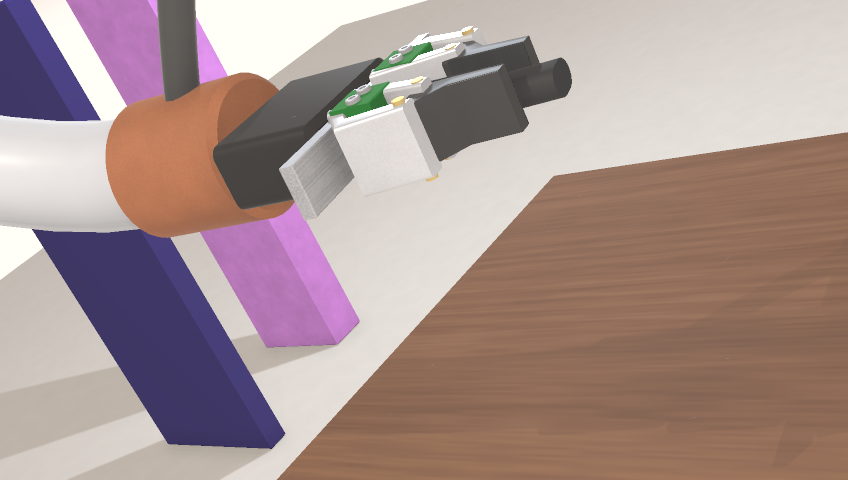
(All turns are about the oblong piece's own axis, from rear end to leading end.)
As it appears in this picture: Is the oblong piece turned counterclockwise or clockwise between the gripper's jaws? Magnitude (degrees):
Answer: Counterclockwise, 4.2°
